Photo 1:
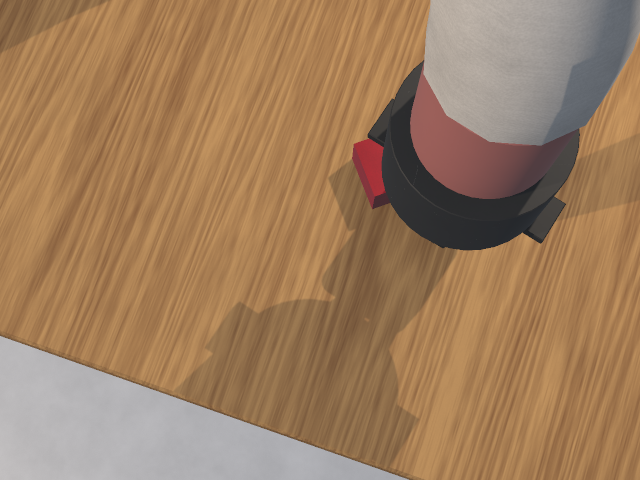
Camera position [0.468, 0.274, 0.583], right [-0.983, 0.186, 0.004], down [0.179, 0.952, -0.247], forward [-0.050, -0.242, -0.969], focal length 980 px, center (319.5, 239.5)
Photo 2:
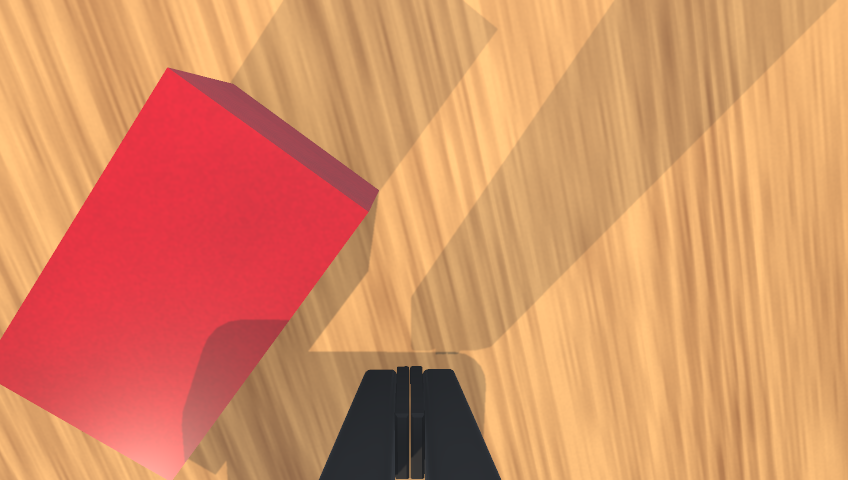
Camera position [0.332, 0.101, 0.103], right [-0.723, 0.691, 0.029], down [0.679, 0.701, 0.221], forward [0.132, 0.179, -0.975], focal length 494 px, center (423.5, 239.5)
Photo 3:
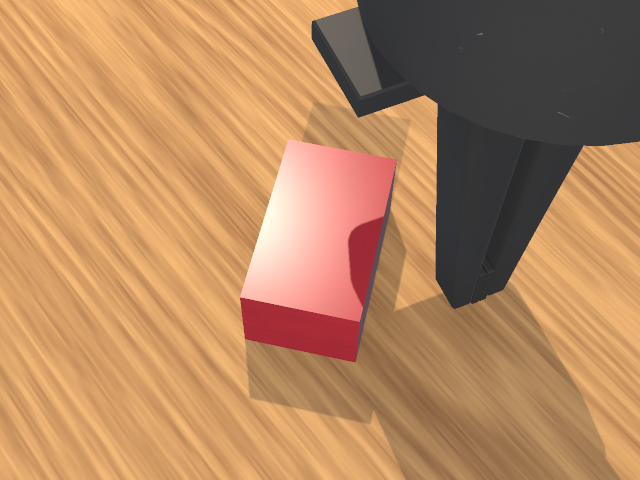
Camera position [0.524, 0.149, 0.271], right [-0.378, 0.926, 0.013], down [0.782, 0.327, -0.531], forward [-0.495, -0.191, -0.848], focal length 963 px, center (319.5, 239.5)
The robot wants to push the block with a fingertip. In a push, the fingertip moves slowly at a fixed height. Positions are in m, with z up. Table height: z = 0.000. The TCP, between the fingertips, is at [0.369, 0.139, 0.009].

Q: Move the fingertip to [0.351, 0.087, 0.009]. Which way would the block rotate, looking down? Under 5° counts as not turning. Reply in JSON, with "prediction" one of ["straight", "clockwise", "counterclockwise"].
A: {"prediction": "counterclockwise"}

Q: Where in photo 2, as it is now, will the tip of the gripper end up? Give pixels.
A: [284, 148]

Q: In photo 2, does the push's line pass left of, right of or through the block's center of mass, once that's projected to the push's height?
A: Right of it
